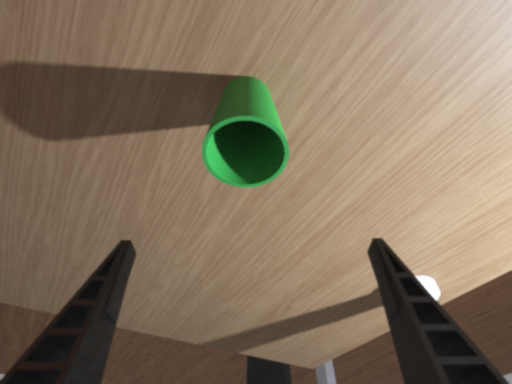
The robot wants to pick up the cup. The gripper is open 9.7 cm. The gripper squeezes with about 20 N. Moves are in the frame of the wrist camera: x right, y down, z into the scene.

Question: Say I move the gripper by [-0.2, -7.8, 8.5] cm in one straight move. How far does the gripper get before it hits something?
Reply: All the way

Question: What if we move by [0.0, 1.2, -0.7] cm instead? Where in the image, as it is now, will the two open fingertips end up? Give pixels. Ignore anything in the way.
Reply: [126, 281] and [376, 279]

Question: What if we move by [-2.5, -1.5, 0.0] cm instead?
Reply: [73, 210] and [309, 209]
